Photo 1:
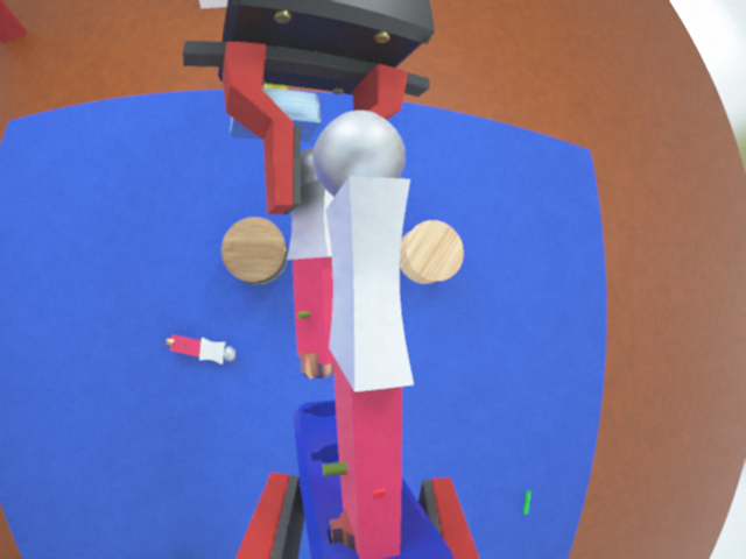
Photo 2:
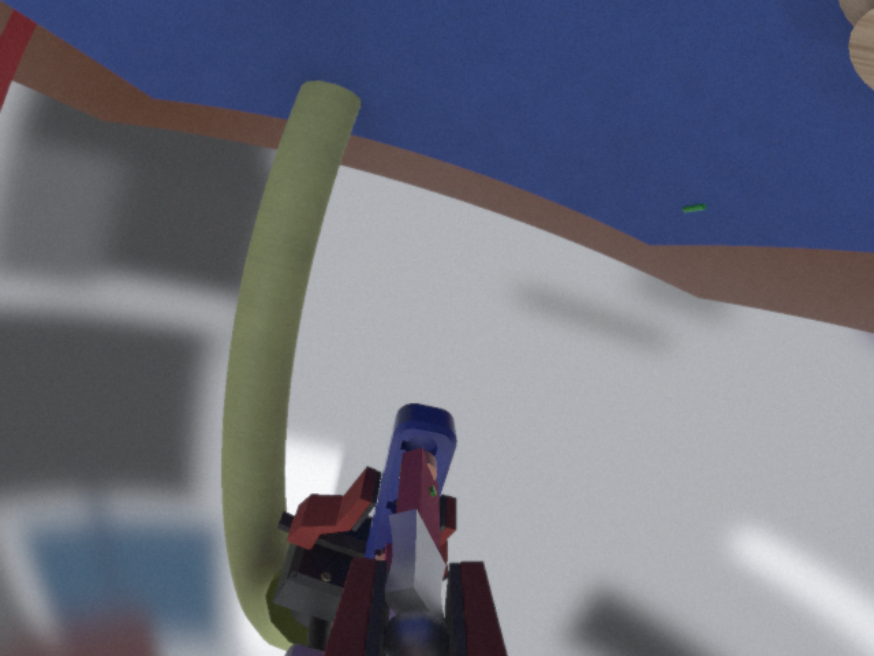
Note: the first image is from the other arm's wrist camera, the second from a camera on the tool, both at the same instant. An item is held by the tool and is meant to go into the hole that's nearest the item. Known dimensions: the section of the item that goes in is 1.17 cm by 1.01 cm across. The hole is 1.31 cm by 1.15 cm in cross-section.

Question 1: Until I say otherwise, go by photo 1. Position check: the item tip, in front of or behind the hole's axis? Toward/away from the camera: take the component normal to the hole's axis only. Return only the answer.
Behind
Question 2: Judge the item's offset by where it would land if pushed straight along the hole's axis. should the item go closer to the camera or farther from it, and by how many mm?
closer to the camera, 3.0 mm
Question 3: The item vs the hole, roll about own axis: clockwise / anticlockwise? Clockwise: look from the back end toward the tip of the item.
Anticlockwise
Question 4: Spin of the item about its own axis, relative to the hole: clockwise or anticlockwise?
Anticlockwise
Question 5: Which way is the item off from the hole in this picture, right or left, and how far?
Left, 1.0 mm
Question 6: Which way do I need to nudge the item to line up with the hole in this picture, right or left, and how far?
Right, 1.0 mm
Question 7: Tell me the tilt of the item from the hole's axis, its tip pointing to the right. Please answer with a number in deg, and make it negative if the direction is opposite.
0.5
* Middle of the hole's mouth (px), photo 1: x=325, y=409
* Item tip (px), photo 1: x=320, y=374
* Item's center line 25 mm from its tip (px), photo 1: x=316, y=299
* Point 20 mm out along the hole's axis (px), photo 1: x=322, y=352
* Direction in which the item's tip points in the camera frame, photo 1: [0.03, 1.00, 0.04]
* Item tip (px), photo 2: x=421, y=459
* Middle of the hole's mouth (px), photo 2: x=421, y=448
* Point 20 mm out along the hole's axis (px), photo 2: x=420, y=482
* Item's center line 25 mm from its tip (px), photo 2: x=419, y=508
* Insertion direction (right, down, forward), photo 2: [-0.03, -0.27, 0.96]
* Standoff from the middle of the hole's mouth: 11.5 mm
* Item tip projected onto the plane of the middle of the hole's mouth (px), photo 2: x=421, y=441
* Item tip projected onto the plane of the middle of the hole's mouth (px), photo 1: x=322, y=406
